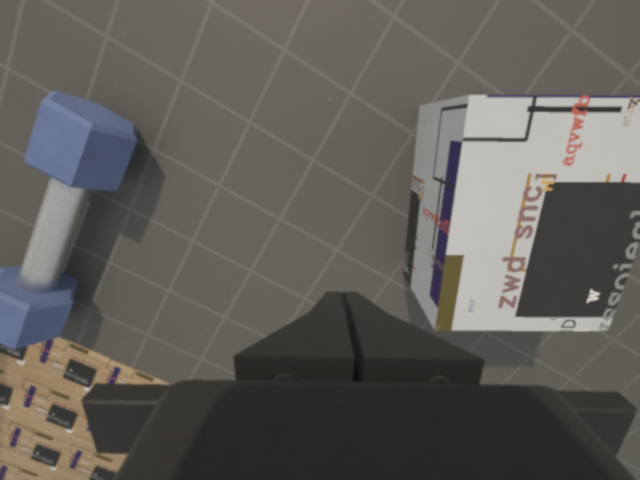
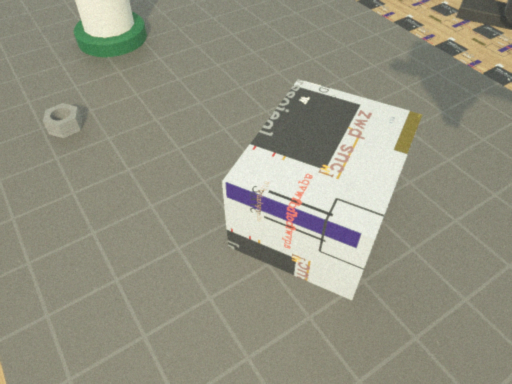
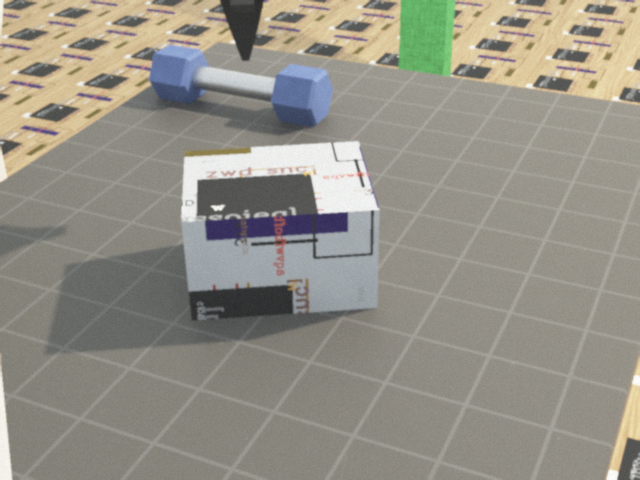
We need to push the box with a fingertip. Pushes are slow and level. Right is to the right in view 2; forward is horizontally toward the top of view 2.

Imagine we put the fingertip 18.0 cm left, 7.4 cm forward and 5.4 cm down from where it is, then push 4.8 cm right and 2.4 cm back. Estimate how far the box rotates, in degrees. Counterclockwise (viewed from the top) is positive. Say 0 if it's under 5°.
0
